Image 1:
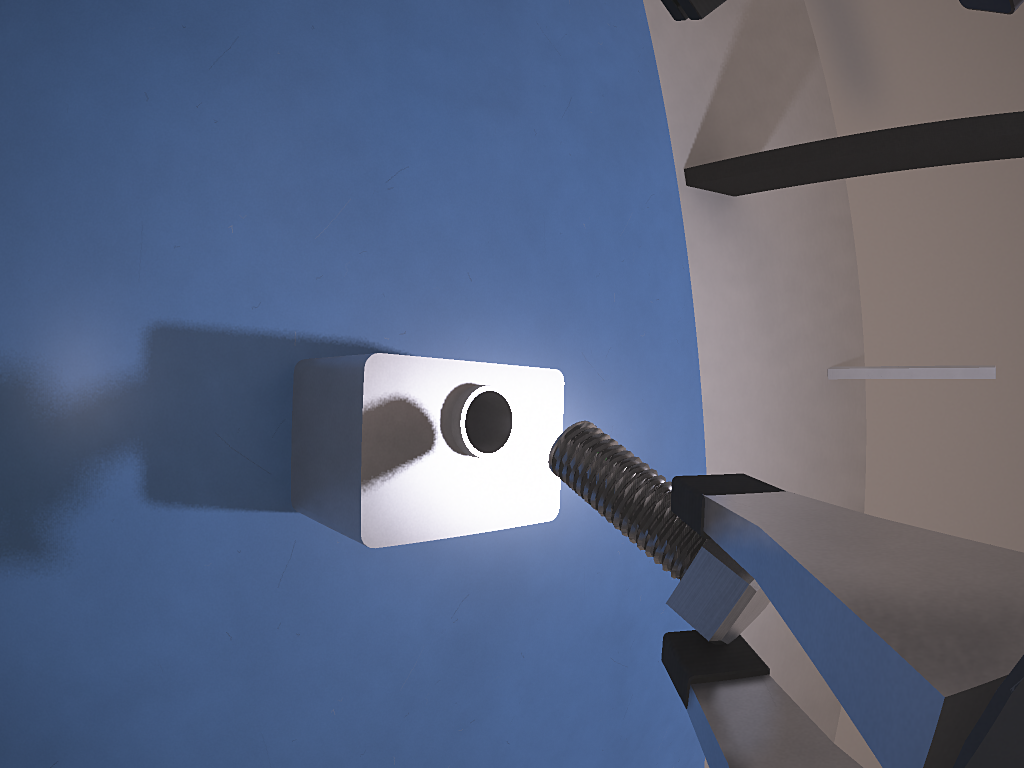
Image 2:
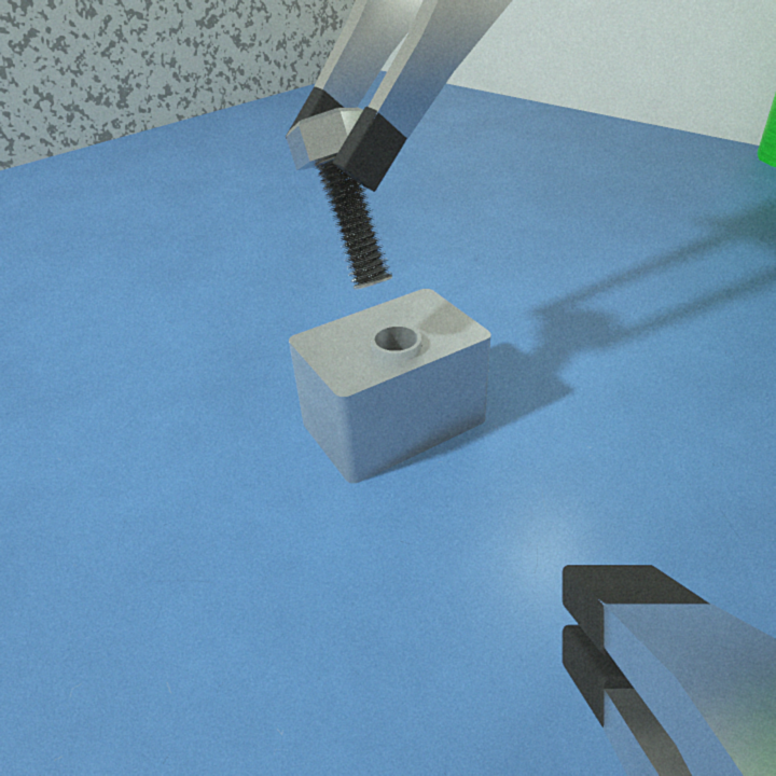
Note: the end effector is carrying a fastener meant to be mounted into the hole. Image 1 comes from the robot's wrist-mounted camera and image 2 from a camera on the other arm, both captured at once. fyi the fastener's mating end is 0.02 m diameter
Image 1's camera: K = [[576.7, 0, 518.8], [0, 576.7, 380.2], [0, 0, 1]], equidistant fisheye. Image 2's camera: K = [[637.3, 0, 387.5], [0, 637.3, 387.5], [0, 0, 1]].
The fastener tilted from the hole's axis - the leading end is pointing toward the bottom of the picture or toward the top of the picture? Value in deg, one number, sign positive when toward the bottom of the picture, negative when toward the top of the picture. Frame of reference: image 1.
-28

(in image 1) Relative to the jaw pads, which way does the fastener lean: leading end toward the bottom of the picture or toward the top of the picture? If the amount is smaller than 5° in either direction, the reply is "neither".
up

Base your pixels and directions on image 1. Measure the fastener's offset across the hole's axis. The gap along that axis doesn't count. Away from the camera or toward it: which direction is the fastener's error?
Away from the camera.

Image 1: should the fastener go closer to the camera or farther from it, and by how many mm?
closer to the camera, 7.7 mm
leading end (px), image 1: (571, 446)
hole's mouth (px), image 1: (489, 422)
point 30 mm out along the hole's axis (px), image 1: (556, 427)
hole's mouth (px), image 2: (396, 338)
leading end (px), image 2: (373, 283)
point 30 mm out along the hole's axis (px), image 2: (393, 283)
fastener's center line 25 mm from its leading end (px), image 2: (356, 229)
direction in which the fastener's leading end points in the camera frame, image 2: [0.29, 0.93, 0.24]
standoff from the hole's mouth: 29.9 mm
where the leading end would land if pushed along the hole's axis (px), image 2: (377, 337)
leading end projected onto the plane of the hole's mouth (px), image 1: (505, 439)
